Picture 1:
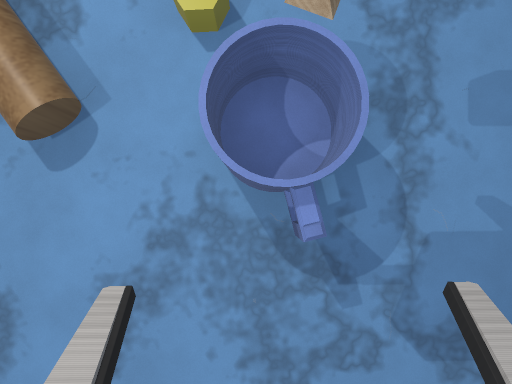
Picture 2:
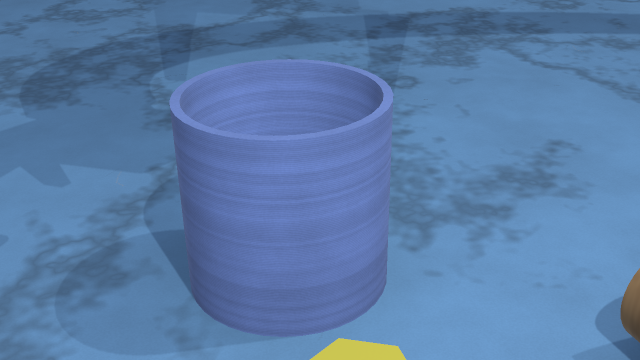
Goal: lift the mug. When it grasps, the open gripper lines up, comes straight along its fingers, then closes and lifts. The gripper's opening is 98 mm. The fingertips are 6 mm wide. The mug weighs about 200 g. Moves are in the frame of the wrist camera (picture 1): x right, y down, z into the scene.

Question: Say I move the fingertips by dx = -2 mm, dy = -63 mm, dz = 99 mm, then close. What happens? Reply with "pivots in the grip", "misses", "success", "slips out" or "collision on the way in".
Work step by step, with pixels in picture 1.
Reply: Open fingertips: (185, 137) and (356, 135)
Their height above the table: 36 mm
Way in: clear.
The fingers overlap it by 51 mm from their tips.
Width at the pads: 76 mm
Once gripped, the pads press on it about 10° from head-on.
Weight: about 200 g
Center of mass: (280, 131)
The pads can hold that.
Answer: success

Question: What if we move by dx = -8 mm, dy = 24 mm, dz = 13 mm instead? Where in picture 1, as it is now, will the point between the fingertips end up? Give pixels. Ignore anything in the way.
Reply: (262, 346)

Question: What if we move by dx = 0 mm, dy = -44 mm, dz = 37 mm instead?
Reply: (281, 158)

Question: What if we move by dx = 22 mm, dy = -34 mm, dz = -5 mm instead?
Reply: (364, 179)

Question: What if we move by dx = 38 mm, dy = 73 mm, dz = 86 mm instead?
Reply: (346, 383)
